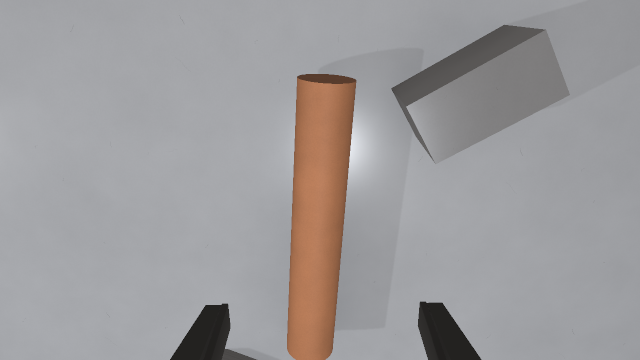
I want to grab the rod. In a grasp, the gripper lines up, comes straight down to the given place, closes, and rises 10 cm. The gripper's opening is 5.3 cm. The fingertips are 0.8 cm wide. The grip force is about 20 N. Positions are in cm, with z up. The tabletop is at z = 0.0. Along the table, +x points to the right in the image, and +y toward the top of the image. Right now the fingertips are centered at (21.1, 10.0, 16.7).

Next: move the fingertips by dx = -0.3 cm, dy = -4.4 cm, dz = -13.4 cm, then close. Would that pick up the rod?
No.

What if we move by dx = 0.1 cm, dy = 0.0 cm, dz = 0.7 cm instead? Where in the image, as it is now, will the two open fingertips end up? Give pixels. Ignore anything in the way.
(227, 333) and (427, 331)
